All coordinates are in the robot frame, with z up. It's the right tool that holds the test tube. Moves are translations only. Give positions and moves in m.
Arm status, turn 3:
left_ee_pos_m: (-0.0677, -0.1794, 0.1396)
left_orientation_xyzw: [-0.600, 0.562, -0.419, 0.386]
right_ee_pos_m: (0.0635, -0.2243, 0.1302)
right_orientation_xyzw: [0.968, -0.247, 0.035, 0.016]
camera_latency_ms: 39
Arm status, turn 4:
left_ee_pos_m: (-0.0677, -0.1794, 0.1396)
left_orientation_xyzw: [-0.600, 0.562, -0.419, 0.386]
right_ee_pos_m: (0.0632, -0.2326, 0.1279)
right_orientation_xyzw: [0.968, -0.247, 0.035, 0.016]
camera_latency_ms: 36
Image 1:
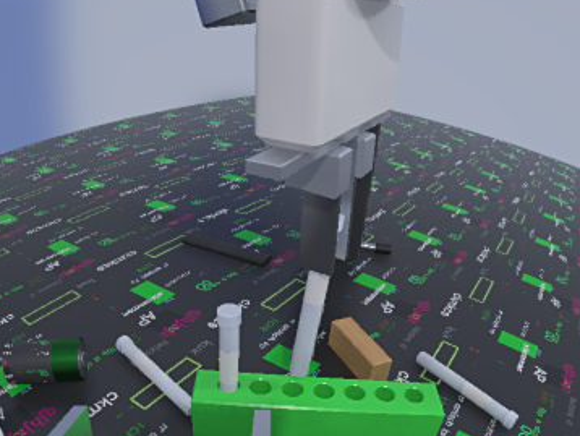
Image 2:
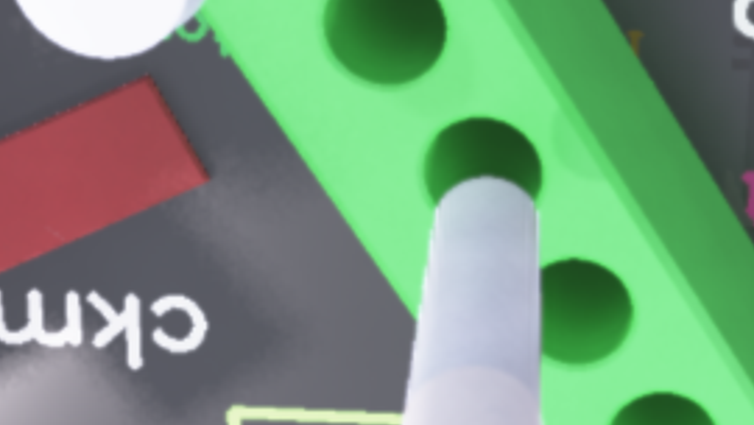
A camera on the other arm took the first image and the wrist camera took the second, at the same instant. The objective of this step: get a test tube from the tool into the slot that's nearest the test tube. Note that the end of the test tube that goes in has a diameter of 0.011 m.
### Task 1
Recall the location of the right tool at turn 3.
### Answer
(0.0635, -0.2243, 0.1302)
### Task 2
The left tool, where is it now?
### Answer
(-0.0677, -0.1794, 0.1396)
